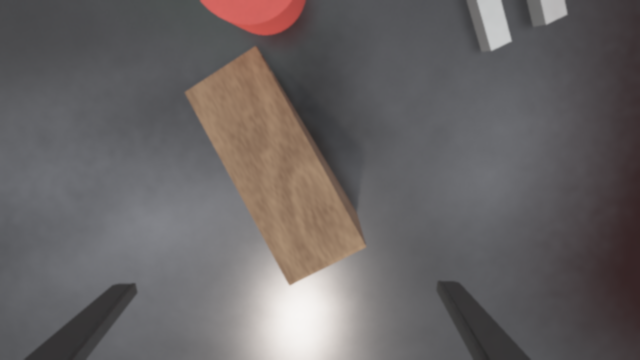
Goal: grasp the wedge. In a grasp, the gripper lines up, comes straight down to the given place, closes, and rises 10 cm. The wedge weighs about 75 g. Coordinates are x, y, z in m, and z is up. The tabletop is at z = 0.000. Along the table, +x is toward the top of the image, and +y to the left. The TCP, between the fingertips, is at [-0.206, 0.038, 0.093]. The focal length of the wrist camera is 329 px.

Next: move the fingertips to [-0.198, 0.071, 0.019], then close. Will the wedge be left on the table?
Yes

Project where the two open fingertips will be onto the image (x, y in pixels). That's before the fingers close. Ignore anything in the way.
[143, 190] and [335, 190]

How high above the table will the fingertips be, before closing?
0.019 m
